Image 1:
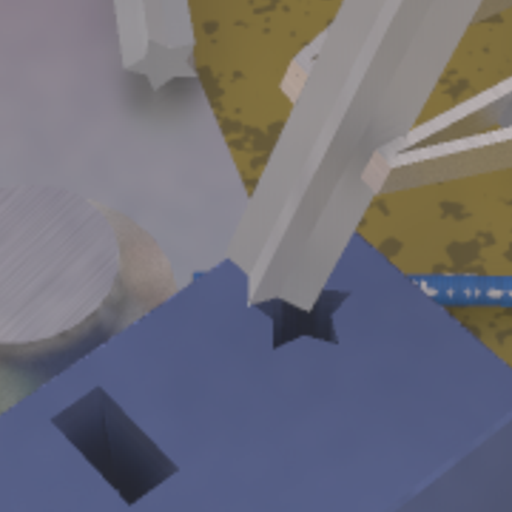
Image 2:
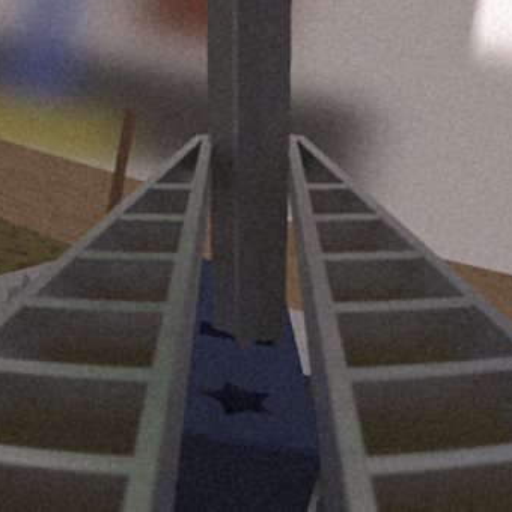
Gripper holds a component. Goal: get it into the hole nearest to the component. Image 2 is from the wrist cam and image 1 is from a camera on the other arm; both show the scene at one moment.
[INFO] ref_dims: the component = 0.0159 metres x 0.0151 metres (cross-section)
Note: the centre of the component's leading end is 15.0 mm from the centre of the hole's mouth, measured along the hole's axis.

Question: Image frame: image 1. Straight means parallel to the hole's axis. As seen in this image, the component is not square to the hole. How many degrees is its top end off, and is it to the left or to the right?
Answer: 18 degrees, to the right
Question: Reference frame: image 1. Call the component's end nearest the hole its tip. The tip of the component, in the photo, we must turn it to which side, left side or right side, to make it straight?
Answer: right
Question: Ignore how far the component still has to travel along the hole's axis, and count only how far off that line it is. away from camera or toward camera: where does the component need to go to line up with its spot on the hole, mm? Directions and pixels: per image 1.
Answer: away from camera, 3 mm
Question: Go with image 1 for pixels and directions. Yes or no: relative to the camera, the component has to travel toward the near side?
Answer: No
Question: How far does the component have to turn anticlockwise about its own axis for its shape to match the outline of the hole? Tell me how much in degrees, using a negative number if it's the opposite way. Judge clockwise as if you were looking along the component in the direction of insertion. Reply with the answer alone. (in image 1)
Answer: 0
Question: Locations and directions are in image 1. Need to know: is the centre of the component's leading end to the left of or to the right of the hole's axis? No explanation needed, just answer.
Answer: Left
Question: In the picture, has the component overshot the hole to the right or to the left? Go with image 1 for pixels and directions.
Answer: It has overshot to the left.
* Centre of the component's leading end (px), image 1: x=275, y=272
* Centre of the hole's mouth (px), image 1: x=301, y=310
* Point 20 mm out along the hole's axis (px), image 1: x=300, y=234
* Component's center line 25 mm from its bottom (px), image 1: x=326, y=173
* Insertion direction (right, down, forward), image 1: [0.04, 0.59, 0.81]
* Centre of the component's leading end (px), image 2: x=252, y=328
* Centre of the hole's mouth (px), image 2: x=239, y=399
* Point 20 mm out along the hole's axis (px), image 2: x=258, y=315
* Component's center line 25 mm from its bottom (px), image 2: x=252, y=225
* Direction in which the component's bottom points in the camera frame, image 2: [0.00, 0.96, 0.28]
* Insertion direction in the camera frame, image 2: [-0.20, 0.98, 0.04]
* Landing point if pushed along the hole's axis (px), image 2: x=238, y=388
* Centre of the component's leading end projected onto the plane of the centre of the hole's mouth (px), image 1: x=277, y=328
